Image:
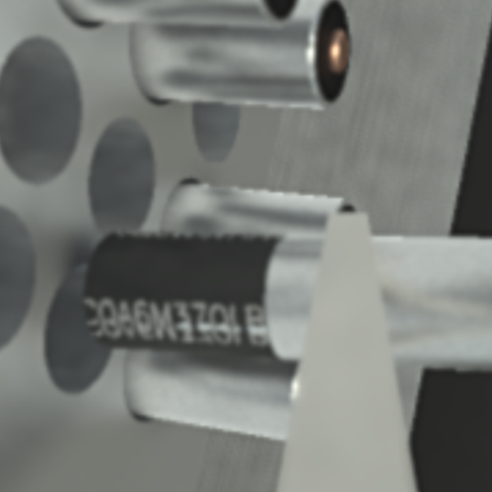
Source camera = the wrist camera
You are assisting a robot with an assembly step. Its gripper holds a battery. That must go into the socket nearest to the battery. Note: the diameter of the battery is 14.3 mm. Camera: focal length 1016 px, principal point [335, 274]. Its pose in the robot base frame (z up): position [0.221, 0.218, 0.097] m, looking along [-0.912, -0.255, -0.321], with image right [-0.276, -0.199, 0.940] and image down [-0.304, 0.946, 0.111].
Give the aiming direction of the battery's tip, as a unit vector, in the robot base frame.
[-0.01, 0.08, -1.00]

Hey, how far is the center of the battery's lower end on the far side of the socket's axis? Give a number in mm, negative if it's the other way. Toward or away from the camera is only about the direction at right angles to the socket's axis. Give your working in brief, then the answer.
Tip at [113, 290], socket at [83, 329]
Gap along the axis ≈ 3.3 mm
Pushed straight in, it lands at [90, 287]
Its miss has a component of 0.1 px away from the camera
Scale that way ≈ 4.43 px/mm
Offset = 0.1 / 4.43 = 0.0 mm
=> 0.0

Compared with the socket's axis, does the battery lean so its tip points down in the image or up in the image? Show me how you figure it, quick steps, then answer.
Tip at [113, 290]
30 mm back along its center line: [347, 299]
If it were straight, that would be at [344, 321]
The difference has a component of 22.1 px up in the image
At about 8.84 px/mm, that's 22.1 / 8.84 = 2.5 mm
Its rear end leans asin(2.5 / 30) = 5° that way, so its tip points down in the image
=> down

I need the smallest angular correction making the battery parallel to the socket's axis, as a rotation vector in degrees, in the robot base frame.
[-5, -1, 0]
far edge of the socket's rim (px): [117, 332]
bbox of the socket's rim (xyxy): [43, 263, 118, 394]
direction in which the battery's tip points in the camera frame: [-0.95, -0.03, 0.31]
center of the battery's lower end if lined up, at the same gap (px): [106, 332]
